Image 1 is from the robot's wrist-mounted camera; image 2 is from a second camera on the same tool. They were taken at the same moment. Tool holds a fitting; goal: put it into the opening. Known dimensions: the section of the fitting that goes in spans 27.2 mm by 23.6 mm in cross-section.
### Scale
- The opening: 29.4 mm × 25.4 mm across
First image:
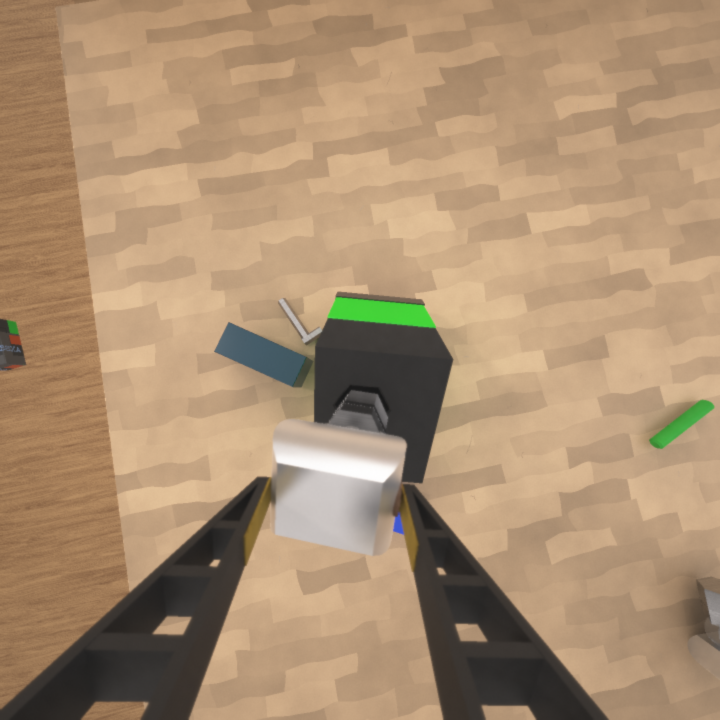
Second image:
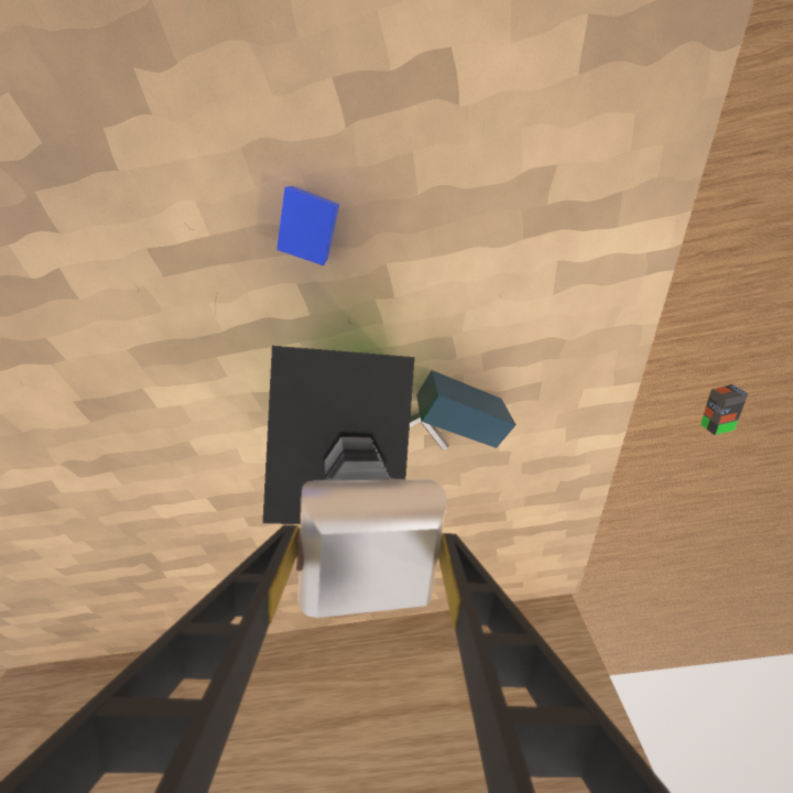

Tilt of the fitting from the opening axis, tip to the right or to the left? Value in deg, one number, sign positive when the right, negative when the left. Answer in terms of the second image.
-7

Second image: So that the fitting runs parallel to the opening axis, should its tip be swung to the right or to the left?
Right

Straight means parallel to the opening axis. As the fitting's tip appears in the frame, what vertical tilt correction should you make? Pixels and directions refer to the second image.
Tip tilted down

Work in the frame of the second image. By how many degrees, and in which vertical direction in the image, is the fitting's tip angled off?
12° up

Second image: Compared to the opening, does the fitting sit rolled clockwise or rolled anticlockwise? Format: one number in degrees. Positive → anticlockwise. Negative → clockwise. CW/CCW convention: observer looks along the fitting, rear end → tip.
0
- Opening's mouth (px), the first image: [362, 407]
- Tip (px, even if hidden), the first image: [362, 412]
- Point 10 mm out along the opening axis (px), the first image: [361, 419]
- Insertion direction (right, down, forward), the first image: [0.03, -0.45, 0.89]
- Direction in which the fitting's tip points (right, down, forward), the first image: [0.15, -0.24, 0.96]
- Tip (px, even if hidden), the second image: [354, 459]
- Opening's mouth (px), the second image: [354, 459]
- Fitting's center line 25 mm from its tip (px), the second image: [359, 486]
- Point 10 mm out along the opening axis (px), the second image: [354, 464]
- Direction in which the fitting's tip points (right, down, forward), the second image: [-0.22, -0.26, 0.94]
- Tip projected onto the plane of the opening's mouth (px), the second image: [354, 458]
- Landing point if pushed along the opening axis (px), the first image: [362, 408]

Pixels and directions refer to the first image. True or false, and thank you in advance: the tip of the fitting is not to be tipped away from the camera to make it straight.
True

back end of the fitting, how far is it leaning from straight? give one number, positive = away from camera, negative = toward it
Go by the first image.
-12°
